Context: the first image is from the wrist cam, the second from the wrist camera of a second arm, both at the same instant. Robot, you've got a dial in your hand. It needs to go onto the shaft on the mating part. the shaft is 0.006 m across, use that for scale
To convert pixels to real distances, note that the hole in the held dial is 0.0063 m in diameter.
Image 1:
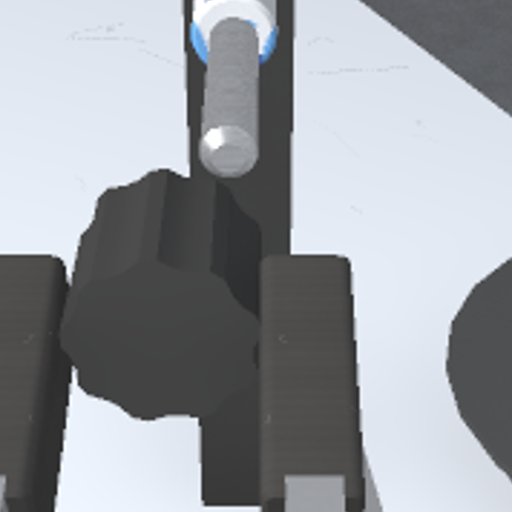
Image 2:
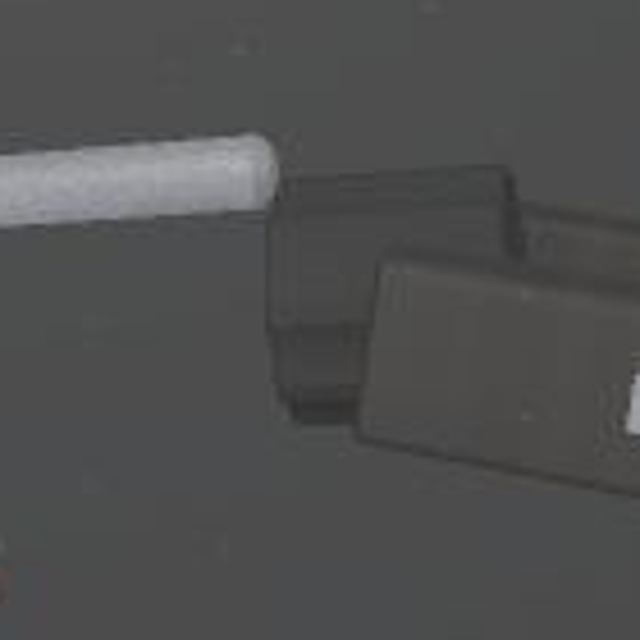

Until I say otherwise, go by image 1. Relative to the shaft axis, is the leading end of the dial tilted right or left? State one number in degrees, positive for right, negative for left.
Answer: 0
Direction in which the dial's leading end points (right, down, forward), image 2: [-0.95, 0.07, 0.30]
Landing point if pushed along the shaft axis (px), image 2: (270, 303)
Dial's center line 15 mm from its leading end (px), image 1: (163, 330)
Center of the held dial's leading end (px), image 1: (172, 247)
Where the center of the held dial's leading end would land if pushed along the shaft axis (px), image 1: (173, 238)
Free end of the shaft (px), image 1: (228, 158)
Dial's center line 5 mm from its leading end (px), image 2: (355, 298)
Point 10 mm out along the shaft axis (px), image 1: (225, 207)
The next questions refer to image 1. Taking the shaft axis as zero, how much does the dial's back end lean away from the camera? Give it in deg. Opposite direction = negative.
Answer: 0
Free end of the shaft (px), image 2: (274, 170)
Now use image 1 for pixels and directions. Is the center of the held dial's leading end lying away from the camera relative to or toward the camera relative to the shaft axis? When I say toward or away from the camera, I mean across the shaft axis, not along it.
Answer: Away
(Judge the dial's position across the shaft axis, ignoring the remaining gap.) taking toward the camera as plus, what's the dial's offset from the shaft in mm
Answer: -10.3 mm
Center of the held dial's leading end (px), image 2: (291, 302)
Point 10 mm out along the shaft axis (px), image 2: (397, 161)
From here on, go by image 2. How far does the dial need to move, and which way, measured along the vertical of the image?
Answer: 10.5 mm toward the top
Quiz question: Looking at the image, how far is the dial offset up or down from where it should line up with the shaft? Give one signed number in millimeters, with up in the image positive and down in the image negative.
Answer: -10.5 mm
